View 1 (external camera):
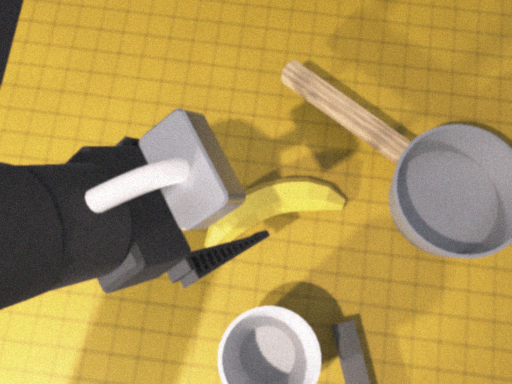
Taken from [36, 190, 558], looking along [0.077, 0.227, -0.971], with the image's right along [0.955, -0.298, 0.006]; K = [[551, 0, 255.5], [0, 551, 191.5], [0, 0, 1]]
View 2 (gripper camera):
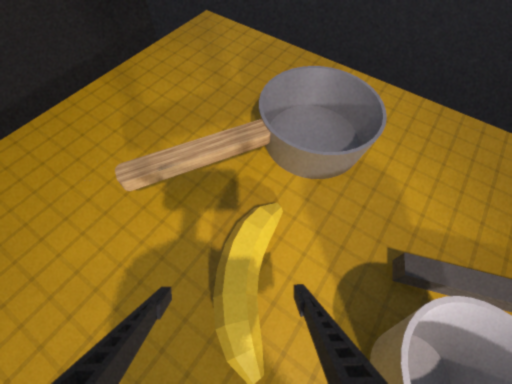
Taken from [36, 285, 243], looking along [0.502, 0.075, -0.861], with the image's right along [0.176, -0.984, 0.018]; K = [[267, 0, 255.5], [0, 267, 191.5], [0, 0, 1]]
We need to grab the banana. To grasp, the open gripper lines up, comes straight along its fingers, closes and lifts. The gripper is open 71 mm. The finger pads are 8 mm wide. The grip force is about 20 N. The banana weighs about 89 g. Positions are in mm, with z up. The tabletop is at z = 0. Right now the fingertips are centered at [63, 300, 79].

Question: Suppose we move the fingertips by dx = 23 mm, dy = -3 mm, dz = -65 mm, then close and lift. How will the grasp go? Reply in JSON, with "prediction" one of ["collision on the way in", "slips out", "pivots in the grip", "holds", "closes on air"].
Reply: {"prediction": "holds"}

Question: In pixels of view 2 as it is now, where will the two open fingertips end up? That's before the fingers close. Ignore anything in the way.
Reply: [204, 279] and [289, 278]

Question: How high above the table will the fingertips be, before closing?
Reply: 14 mm
